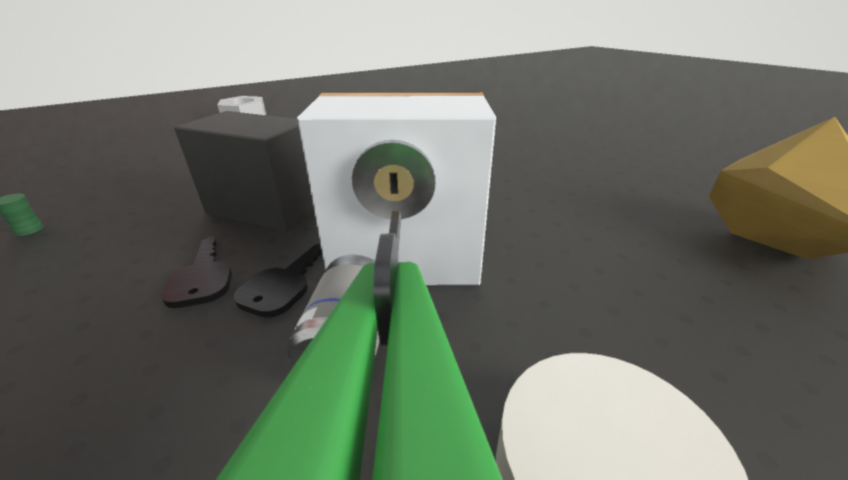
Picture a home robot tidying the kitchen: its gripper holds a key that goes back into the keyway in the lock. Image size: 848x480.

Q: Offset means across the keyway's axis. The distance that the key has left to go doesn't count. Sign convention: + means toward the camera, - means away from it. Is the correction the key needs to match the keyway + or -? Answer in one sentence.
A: The correction is +.
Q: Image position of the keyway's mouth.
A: (393, 183)
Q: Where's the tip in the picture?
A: (397, 217)
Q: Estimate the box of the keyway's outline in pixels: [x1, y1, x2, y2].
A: [389, 172, 398, 194]
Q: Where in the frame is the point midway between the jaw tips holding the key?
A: (391, 267)
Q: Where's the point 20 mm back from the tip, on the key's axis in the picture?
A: (393, 250)
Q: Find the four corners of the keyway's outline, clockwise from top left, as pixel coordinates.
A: (389, 172), (397, 172), (398, 194), (390, 194)
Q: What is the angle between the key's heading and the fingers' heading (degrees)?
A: 0.0
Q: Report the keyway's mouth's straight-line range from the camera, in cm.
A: 13.6 cm
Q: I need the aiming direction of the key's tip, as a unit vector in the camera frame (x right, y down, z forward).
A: [-0.01, -0.54, 0.84]
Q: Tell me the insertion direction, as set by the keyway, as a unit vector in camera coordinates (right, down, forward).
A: [-0.01, -0.54, 0.84]
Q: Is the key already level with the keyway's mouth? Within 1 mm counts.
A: No
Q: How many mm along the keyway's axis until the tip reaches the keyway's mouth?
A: 11 mm
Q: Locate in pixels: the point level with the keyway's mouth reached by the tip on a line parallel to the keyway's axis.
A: (398, 201)
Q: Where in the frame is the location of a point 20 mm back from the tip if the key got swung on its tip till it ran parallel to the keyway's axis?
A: (393, 250)
